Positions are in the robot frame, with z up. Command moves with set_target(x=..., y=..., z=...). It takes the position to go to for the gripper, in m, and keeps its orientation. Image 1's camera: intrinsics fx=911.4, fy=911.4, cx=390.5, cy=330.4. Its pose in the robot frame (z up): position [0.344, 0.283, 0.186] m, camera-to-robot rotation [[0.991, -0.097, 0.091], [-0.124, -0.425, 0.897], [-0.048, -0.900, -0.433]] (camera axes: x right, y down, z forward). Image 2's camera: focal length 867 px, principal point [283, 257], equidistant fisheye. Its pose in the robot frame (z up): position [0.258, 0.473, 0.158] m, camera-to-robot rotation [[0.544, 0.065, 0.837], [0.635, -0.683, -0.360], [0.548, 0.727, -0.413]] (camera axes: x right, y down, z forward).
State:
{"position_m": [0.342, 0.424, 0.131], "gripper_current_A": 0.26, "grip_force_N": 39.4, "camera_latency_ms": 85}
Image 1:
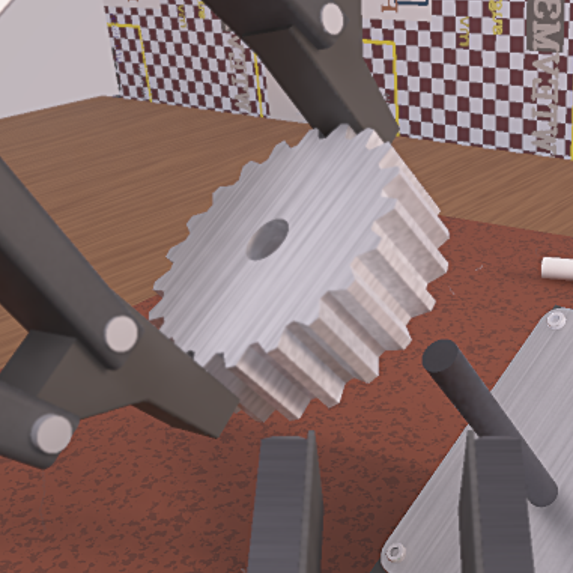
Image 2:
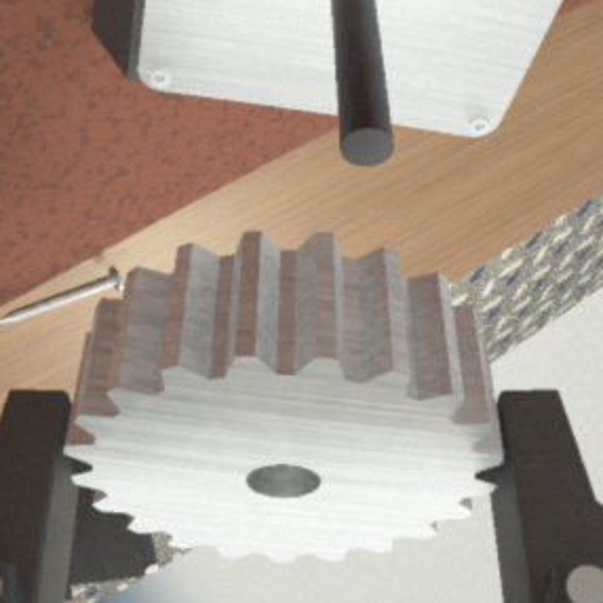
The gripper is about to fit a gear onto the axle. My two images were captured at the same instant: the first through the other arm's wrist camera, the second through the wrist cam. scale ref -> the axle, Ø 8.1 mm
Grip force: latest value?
39.4 N
